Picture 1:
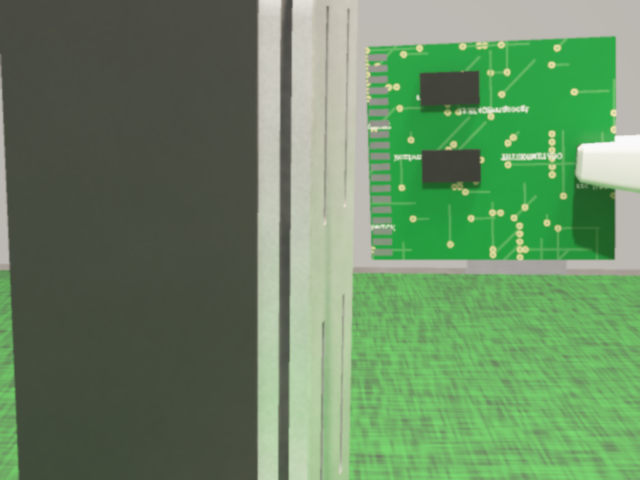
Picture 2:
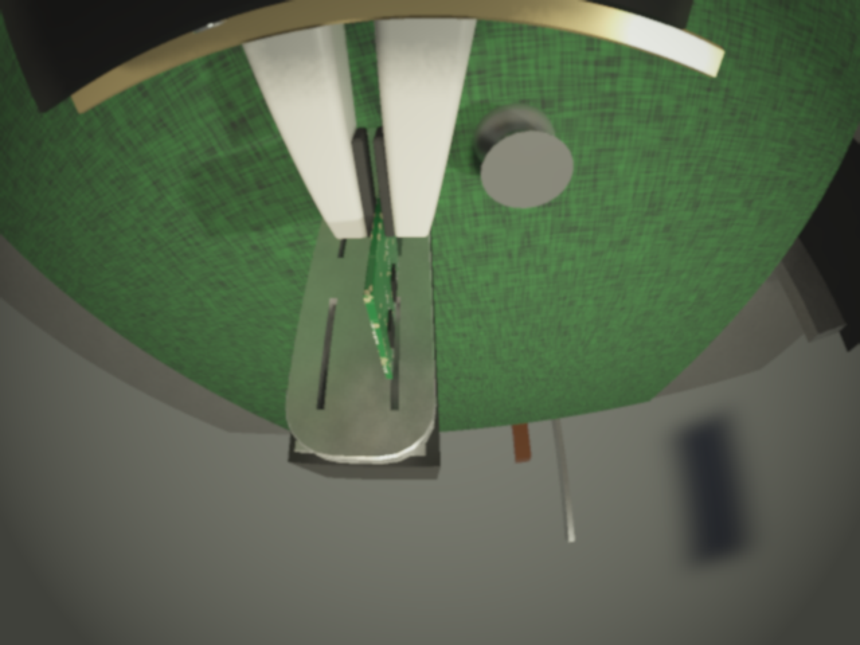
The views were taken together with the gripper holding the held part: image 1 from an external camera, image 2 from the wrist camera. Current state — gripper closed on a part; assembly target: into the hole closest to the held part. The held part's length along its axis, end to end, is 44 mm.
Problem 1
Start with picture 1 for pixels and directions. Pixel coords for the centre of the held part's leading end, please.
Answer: (369,154)
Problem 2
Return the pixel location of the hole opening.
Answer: (326,117)
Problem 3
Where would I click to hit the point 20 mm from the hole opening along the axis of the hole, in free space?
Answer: (434,120)
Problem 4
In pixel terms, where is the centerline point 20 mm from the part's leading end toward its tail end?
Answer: (477,152)
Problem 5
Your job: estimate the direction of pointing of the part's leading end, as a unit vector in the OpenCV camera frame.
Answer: [-0.98, 0.00, 0.21]
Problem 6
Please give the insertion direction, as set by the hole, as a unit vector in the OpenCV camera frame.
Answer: [-0.98, -0.05, 0.19]
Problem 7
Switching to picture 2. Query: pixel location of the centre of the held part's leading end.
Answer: (392,317)
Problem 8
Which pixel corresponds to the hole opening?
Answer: (395,349)
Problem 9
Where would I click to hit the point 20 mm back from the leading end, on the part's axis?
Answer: (387,280)
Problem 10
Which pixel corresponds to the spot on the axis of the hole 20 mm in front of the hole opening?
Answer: (389,315)
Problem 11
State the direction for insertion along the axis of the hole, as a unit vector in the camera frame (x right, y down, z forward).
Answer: [-0.01, 0.53, 0.85]
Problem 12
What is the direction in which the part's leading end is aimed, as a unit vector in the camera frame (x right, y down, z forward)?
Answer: [-0.02, 0.48, 0.88]
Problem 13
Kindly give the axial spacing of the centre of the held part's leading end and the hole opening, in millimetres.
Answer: 8.1 mm
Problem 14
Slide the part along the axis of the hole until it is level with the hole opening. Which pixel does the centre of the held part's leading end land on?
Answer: (395,330)
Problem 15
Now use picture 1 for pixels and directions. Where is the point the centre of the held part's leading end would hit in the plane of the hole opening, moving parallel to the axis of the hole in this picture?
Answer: (326,153)
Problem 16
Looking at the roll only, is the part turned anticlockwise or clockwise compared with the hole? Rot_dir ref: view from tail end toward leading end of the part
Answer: Clockwise
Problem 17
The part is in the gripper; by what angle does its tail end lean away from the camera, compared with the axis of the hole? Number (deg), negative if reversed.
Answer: -1
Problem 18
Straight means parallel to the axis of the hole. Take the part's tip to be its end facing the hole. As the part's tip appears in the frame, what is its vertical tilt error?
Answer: Tip tilted down
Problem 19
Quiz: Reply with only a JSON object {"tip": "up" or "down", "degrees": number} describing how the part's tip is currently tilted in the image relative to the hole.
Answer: {"tip": "down", "degrees": 3}
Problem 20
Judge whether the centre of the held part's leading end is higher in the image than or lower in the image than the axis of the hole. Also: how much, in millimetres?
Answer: Lower, 6.7 mm
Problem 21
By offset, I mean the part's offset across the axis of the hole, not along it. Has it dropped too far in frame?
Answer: Yes
